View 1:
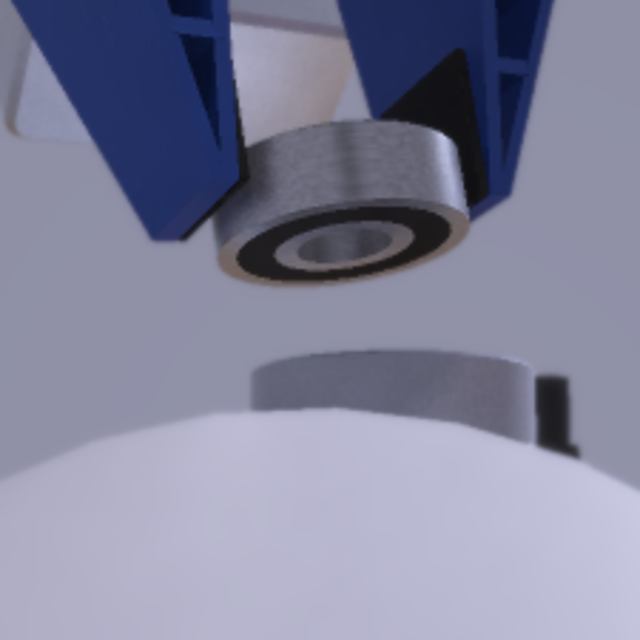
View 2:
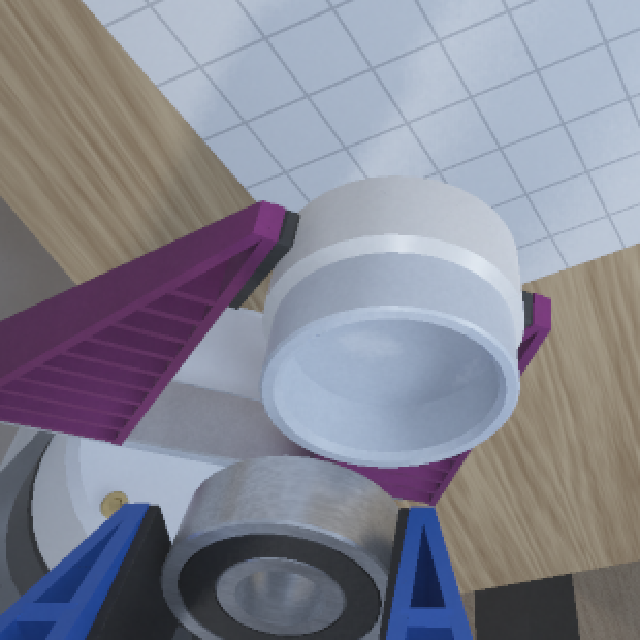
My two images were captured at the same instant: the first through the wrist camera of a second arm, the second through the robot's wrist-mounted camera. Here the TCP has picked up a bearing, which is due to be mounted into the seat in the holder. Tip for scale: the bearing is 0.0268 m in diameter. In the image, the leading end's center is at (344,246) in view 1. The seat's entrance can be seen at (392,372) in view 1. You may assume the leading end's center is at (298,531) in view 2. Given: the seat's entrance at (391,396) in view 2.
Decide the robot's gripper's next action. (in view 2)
Swing the bearing's tail end 6.1 degrees to the right and 6.9 degrees further from the camera, pivoting on its leading end. Move the bearing 9.6 mm to the right and 11.8 mm nearer to the camera. Then guide it straight in.
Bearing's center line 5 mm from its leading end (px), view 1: (337,201)
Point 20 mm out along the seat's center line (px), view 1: (390,202)
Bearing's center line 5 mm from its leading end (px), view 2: (287,571)
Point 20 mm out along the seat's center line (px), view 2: (381,558)
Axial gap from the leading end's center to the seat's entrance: 11.2 mm
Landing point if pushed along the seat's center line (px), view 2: (311,446)
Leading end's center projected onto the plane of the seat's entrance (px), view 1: (345,352)
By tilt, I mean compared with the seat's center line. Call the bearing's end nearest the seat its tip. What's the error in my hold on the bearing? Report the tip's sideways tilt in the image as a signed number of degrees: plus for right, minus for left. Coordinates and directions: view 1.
8.1°
